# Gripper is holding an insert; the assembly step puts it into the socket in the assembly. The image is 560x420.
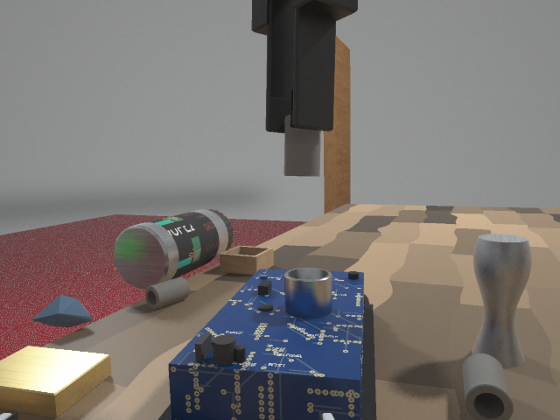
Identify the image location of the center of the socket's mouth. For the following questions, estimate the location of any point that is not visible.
(307, 273)
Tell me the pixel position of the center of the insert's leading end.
(301, 175)
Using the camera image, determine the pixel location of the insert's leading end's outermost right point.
(319, 176)
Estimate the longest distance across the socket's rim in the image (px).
41 px
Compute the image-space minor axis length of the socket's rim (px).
11 px
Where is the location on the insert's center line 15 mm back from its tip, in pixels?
(302, 142)
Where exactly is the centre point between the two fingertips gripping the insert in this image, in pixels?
(298, 131)
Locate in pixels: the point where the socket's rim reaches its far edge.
(307, 268)
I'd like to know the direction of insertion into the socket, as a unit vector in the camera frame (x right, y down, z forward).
[0.02, 0.99, 0.13]
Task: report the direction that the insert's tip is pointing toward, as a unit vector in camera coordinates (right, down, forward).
[-0.02, 1.00, 0.06]
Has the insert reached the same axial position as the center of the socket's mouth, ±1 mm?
no
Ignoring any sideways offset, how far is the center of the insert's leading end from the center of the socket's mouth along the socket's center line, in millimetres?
44.0 mm
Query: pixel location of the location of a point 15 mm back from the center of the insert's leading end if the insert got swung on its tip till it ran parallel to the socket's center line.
(301, 142)
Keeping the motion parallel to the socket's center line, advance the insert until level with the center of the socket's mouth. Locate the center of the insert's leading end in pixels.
(303, 269)
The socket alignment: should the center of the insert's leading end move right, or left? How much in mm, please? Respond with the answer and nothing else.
right, 2.1 mm
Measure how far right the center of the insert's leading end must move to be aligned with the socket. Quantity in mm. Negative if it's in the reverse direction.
2.1
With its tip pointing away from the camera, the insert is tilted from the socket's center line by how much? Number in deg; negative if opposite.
-4
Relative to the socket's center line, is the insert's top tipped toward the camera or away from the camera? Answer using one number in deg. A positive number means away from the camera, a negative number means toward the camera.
4
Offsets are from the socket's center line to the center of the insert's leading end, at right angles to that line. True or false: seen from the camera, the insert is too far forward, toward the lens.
False
